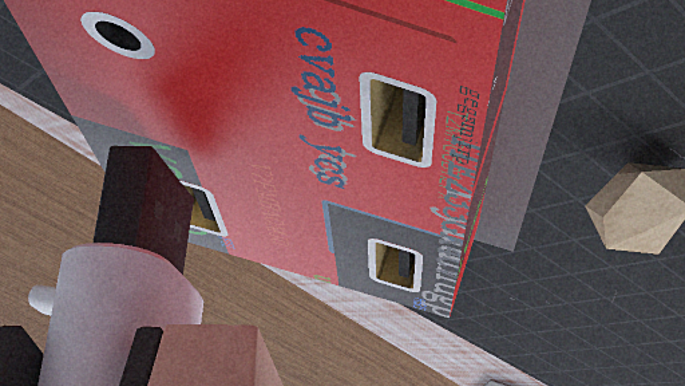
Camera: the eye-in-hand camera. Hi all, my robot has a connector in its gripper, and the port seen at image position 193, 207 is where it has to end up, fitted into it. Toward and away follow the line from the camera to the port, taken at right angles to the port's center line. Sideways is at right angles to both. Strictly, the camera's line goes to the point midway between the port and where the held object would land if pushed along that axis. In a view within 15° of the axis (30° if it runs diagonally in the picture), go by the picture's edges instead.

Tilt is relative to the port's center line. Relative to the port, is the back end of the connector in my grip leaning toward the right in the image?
Yes
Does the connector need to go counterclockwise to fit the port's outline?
No
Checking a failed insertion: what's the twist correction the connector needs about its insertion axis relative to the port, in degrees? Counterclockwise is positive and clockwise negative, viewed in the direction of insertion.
-9°
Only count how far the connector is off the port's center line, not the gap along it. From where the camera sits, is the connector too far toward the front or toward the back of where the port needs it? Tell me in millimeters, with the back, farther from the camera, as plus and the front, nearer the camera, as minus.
-13.8 mm
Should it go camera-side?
No.
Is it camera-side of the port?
Yes.
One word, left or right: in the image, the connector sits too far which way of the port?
left
